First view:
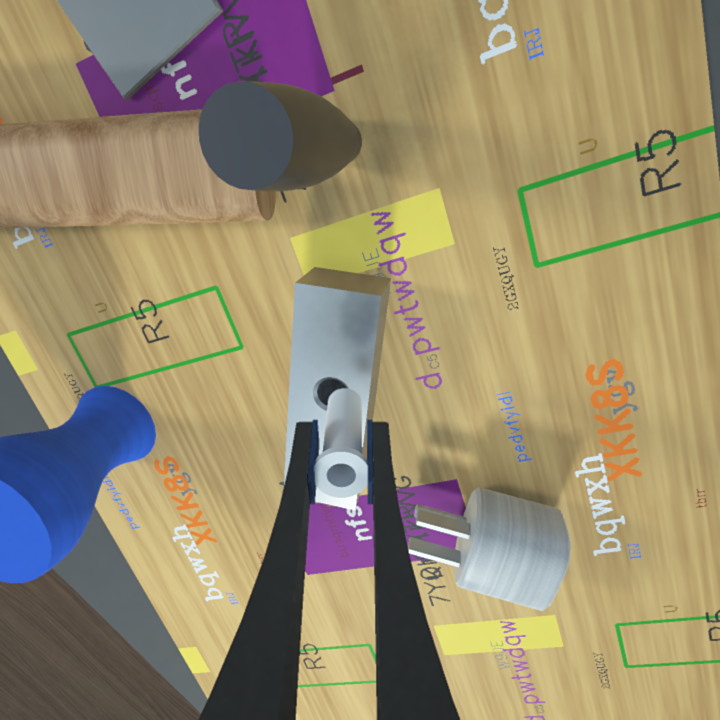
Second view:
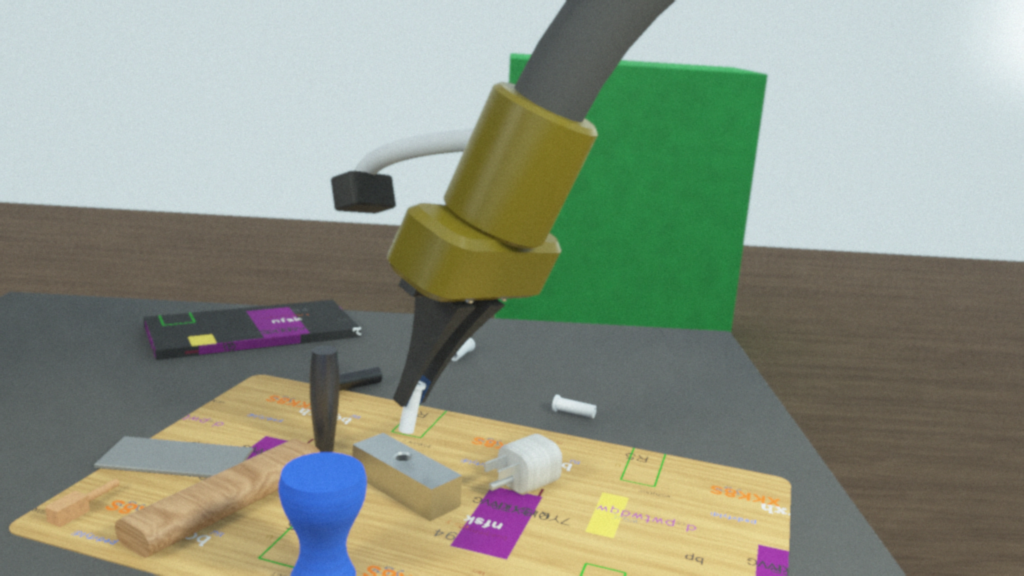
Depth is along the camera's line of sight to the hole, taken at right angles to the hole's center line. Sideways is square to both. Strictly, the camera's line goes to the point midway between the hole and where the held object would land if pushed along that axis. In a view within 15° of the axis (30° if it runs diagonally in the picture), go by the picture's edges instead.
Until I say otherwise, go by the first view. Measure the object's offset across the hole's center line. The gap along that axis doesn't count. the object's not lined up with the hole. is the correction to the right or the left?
to the left
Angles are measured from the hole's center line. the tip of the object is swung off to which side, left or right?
left
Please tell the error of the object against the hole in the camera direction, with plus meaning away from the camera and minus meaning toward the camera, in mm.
-7.5 mm
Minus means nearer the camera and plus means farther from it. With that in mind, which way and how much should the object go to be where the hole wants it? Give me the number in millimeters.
+7.5 mm
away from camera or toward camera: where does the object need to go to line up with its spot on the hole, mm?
away from camera, 7.5 mm
